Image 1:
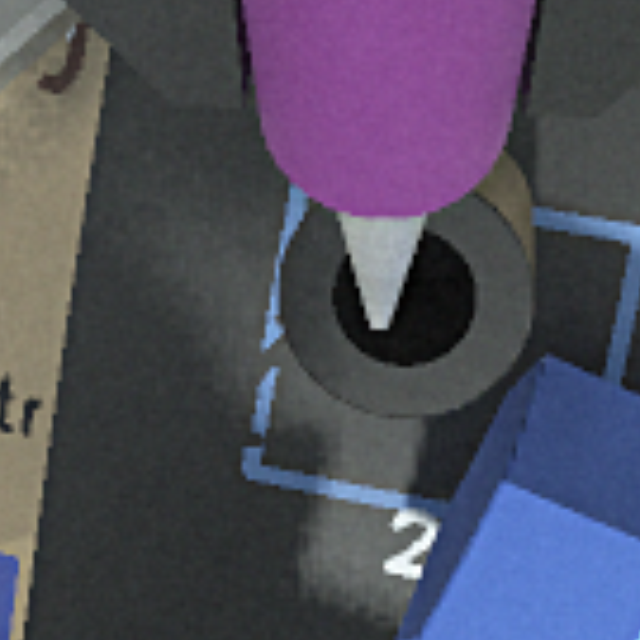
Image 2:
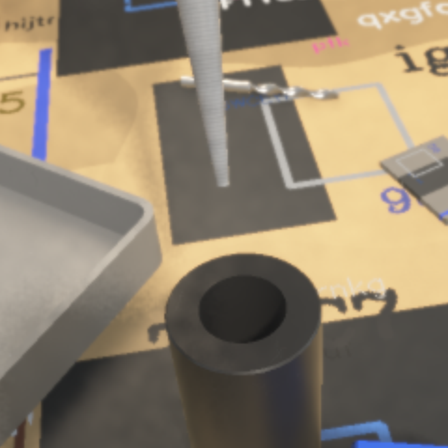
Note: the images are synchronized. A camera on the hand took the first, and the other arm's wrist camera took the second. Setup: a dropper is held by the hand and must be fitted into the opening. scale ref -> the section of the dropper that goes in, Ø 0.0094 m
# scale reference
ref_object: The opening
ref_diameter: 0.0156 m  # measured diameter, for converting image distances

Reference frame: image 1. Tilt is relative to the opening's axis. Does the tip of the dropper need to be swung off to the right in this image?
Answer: Yes.

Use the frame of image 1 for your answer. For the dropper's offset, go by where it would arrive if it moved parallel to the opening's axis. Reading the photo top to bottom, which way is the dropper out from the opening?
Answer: Toward the top

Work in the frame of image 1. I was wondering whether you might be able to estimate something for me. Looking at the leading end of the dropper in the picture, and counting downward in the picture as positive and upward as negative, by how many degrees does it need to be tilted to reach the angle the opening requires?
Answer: -29°
